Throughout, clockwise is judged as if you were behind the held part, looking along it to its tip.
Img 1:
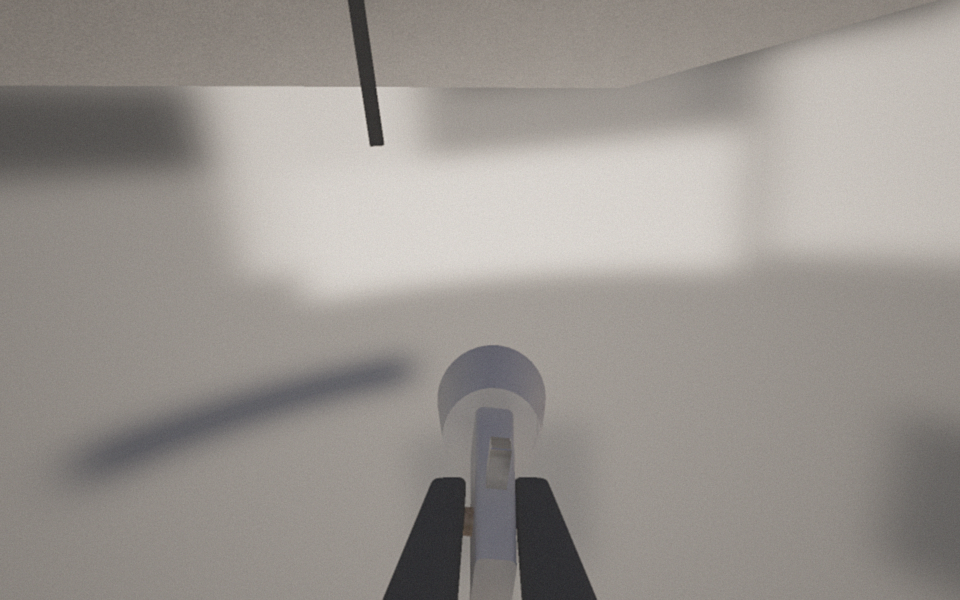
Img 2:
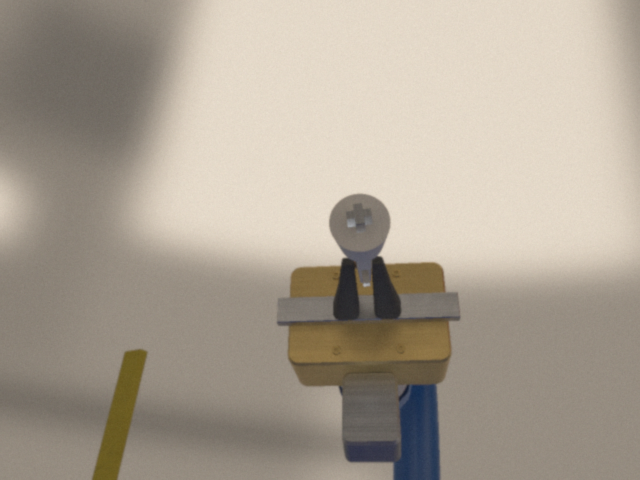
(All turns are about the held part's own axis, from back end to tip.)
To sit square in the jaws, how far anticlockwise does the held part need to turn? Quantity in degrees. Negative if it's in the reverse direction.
6.2

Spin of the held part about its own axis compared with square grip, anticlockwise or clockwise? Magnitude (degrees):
6.2 degrees clockwise
